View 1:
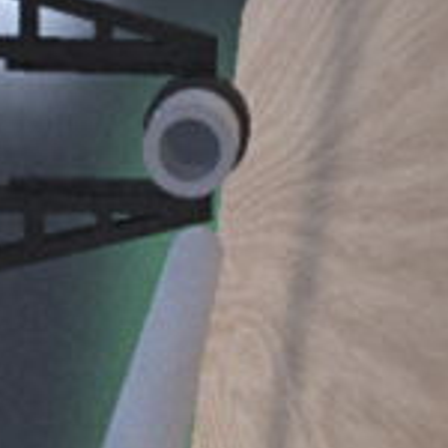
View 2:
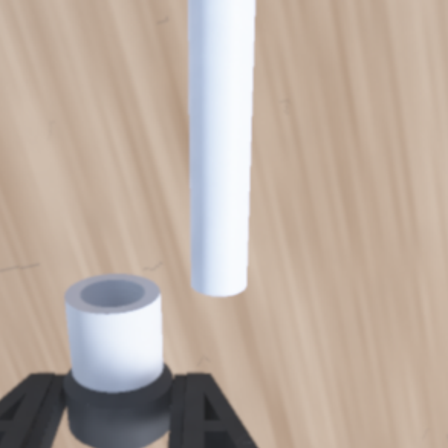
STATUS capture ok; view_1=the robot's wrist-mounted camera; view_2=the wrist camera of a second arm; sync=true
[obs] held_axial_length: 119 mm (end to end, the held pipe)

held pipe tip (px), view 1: [197, 253]
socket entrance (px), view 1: [189, 150]
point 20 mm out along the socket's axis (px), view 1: [178, 179]
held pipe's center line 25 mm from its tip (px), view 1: [184, 301]
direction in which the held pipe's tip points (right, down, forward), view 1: [0.04, -0.38, 0.92]
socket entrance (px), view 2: [112, 292]
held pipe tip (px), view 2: [218, 284]
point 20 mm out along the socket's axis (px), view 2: [103, 153]
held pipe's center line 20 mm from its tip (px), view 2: [219, 145]
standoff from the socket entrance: 1 mm
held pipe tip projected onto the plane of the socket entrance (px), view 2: [218, 288]
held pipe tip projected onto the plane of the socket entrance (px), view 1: [197, 252]
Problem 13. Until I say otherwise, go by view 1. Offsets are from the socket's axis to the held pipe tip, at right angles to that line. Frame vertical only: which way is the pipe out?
Toward the bottom
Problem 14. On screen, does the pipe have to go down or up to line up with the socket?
Up
